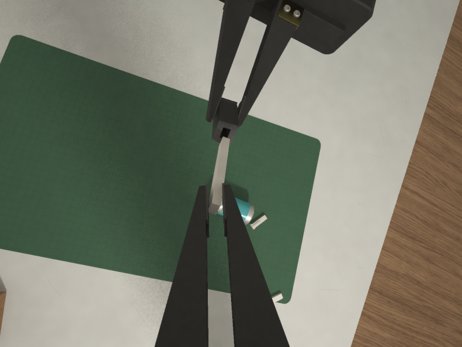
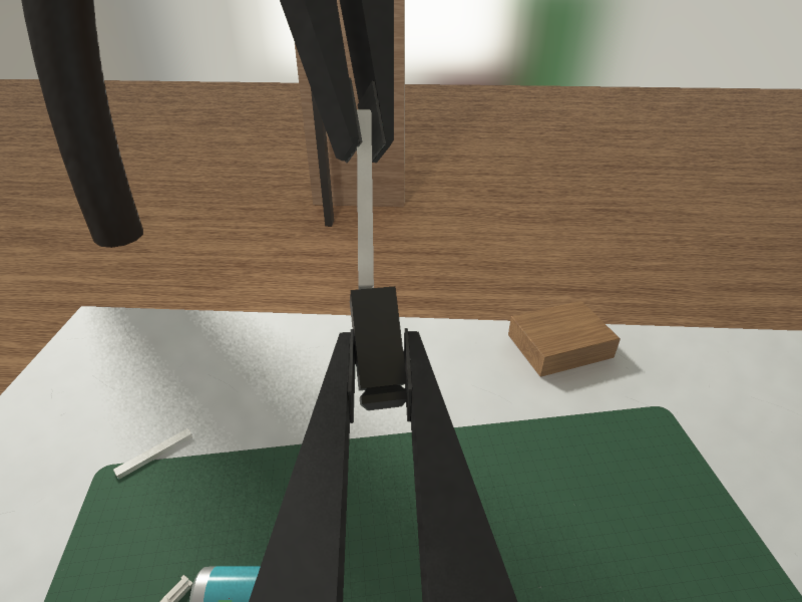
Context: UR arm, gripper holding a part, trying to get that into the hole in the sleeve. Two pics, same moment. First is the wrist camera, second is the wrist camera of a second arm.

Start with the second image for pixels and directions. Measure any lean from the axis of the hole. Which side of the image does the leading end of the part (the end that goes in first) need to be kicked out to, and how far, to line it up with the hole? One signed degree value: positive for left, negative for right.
-5.3°
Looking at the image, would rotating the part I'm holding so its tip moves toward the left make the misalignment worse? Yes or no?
Yes
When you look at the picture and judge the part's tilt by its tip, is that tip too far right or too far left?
The tip is too far left.
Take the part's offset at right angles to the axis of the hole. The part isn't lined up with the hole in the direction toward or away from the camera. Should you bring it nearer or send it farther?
Nearer
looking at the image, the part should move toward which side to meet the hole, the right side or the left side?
the right side
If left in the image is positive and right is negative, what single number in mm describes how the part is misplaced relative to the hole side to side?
+1 mm
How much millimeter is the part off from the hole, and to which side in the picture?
1 mm to the left
